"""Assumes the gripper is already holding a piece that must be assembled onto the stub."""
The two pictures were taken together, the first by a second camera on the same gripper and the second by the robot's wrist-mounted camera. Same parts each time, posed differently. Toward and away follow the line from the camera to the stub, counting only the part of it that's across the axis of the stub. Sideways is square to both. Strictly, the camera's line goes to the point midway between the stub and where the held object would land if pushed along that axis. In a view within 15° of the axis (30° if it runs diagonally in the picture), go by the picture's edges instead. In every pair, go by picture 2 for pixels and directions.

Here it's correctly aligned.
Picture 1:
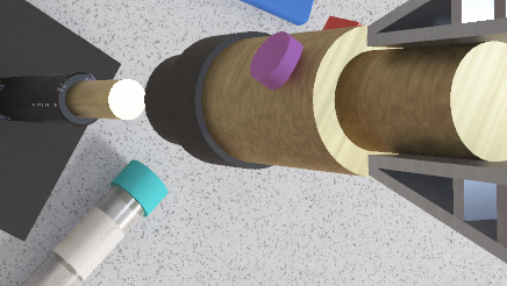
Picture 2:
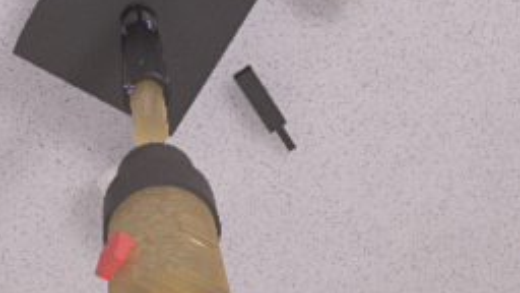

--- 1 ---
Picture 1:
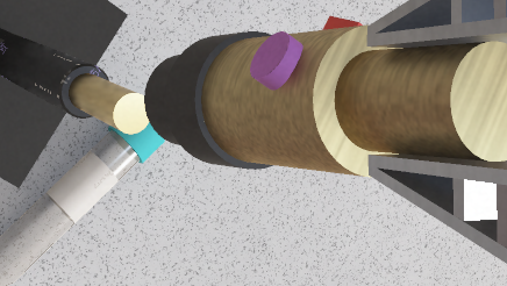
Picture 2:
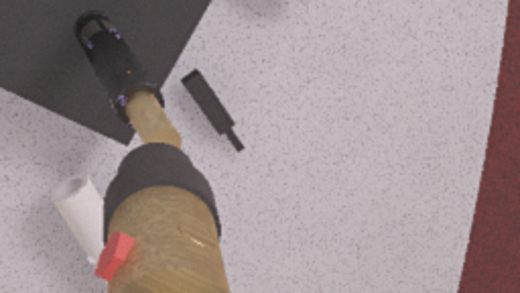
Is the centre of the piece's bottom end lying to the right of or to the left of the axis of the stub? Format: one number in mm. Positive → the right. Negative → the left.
-6.2
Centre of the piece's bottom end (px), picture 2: (155, 178)
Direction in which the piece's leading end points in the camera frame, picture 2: [-0.02, -0.32, 0.95]

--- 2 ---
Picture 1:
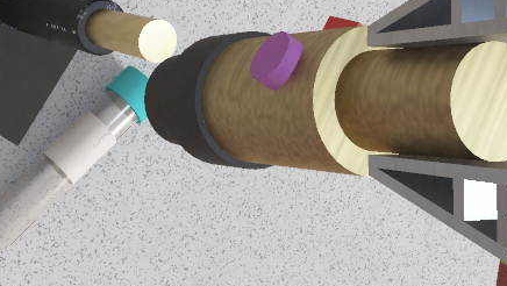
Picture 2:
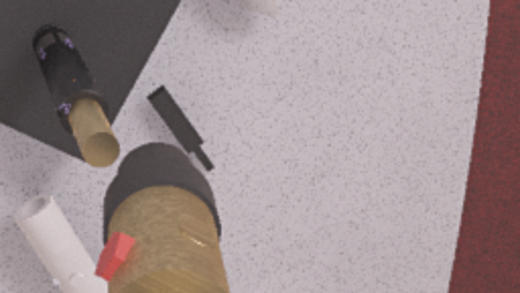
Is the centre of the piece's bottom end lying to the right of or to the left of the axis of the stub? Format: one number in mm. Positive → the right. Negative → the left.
8.7
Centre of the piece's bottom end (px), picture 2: (155, 178)
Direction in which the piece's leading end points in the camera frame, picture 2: [-0.02, -0.32, 0.95]
